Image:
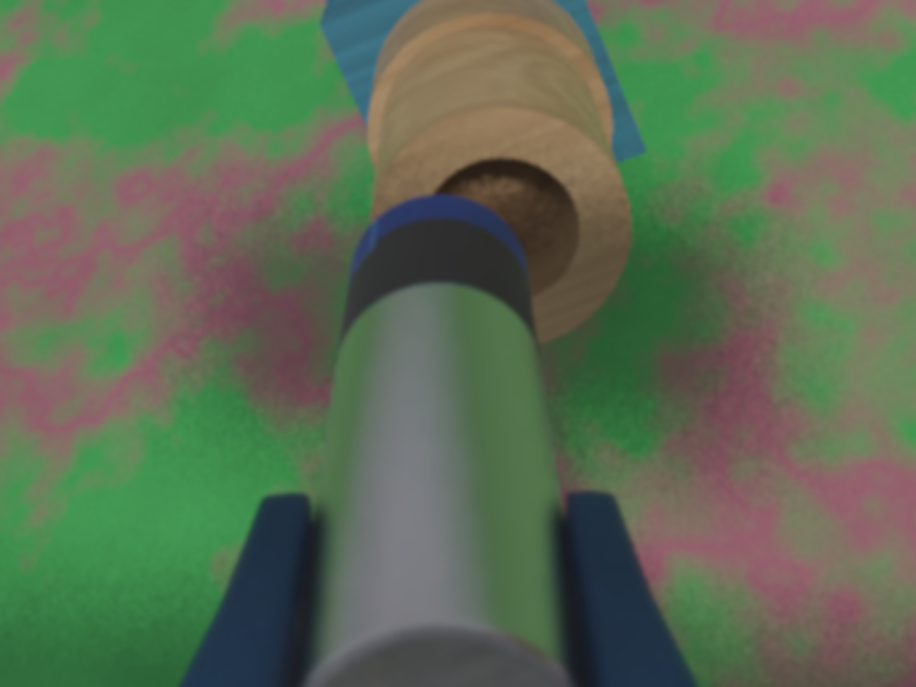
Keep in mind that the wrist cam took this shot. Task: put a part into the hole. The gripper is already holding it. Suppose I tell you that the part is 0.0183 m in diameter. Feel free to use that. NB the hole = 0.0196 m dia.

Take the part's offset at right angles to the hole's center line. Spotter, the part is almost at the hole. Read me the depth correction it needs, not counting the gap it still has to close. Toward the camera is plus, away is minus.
-7.5 mm
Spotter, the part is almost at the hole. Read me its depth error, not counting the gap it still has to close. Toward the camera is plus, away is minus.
+7.5 mm
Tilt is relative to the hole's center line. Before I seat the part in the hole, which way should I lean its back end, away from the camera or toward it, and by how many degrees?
Away from the camera, by 2 degrees.
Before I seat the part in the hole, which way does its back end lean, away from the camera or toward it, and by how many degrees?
Toward the camera, by 2 degrees.
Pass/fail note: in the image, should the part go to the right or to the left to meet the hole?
To the right
